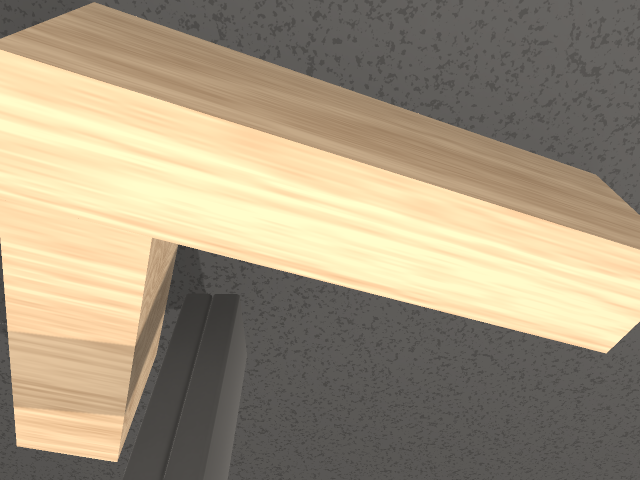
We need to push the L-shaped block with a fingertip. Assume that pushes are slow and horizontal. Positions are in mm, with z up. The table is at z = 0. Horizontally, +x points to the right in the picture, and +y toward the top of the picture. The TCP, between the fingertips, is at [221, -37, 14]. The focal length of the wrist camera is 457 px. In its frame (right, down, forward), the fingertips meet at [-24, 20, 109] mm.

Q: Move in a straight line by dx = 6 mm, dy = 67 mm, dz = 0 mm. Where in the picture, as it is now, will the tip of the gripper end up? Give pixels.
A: [202, 16]

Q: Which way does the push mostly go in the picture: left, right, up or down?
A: up

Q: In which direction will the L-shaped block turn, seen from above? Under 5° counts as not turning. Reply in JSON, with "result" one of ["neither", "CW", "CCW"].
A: {"result": "CW"}
